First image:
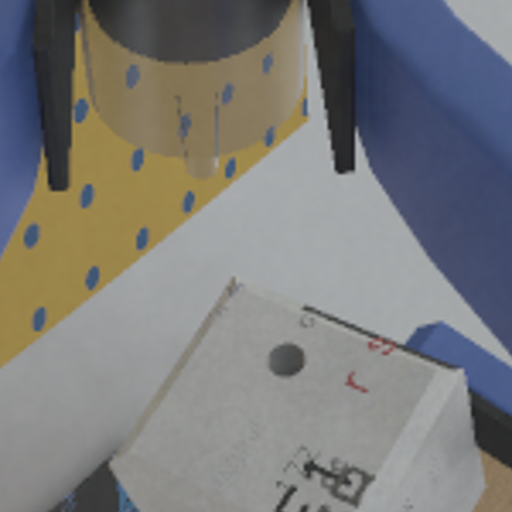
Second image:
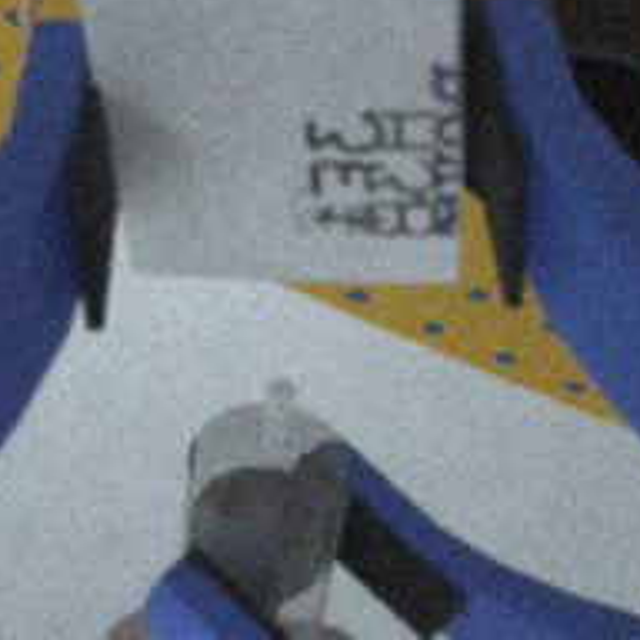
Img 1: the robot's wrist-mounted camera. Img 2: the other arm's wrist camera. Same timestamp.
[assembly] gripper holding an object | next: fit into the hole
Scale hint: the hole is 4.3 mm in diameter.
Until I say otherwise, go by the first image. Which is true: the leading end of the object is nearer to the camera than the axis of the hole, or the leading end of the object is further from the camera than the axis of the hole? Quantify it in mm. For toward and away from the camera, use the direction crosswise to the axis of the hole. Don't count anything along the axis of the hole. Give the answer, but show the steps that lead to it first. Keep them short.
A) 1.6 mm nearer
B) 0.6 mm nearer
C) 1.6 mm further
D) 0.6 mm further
The first image: leading end at (201, 166), hole at (286, 360)
The second image: leading end at (281, 387), hole at (250, 145)
Let g be the gap along the axis, d the offset away from the first image's camera, and s the offset to the right in the first image
s ≈ -0.9 mm
In the first image it looks 19.6 mm out along the axis: 0.45 g + 0.89 d = 19.6
In the second image it looks 27.0 mm out along the axis: 0.7 g - 0.62 d + 0.35 s = 27.0
Solving: g = 40.4 mm, d = 1.6 mm
Answer: C
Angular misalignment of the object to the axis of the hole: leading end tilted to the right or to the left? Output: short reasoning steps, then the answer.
Leading end at (201, 166)
20 mm back along its center line: (192, 26)
If it were straight, that would be at (154, 43)
The difference has a component of 42.3 px to the right
At about 11.98 px/mm, that's 42.3 / 11.98 = 3.5 mm
Its rear end leans asin(3.5 / 20) = 10° that way, so its leading end points to the left
Answer: left
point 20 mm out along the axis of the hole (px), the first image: (254, 278)
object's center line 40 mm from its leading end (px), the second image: (252, 587)
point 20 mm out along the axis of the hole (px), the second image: (267, 283)
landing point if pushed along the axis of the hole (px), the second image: (249, 131)
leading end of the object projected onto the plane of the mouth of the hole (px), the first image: (274, 352)
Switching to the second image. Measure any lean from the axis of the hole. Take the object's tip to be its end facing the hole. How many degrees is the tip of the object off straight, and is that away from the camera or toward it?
4°, away from the camera
